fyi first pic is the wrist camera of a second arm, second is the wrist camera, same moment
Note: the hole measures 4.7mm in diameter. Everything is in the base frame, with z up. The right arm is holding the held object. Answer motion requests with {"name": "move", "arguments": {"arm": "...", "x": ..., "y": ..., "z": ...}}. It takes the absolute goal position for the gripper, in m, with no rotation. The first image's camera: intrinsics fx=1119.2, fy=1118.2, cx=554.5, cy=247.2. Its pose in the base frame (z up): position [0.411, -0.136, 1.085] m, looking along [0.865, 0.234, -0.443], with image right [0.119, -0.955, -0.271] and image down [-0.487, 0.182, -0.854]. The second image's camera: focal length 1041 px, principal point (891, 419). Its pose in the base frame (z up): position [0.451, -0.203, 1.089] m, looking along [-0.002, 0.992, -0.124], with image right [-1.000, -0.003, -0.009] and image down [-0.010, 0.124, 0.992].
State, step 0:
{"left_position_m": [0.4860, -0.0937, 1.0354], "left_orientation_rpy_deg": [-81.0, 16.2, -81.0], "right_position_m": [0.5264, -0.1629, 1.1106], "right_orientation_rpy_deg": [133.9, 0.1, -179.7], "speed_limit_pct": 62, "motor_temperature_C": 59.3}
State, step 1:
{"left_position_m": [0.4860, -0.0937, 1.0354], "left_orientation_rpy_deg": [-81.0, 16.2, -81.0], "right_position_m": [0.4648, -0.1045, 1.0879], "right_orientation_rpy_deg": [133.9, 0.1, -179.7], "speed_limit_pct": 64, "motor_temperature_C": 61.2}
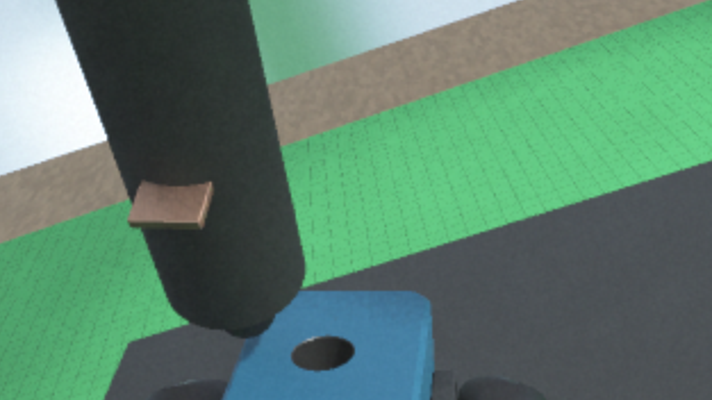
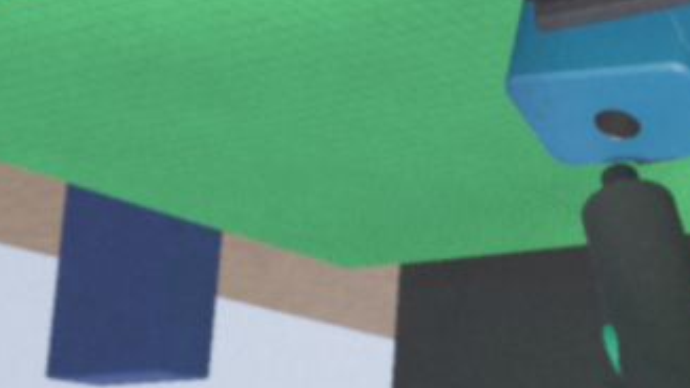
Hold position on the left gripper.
{"name": "move", "arguments": {"arm": "left", "x": 0.4860, "y": -0.0937, "z": 1.0354}}

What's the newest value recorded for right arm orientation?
[133.9, 0.1, -179.7]

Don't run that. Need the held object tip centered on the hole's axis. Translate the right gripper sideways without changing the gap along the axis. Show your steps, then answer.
Now at [0.4648, -0.1045, 1.0879]
Move by [-0.0010, -0.0059, -0.0017]
x: 0.4648 - 0.0010 = 0.4638
y: -0.1045 - 0.0059 = -0.1104
z: 1.0879 - 0.0017 = 1.0862
Answer: {"name": "move", "arguments": {"arm": "right", "x": 0.4638, "y": -0.1104, "z": 1.0862}}

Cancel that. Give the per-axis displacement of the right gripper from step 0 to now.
[-0.0616, 0.0584, -0.0227]
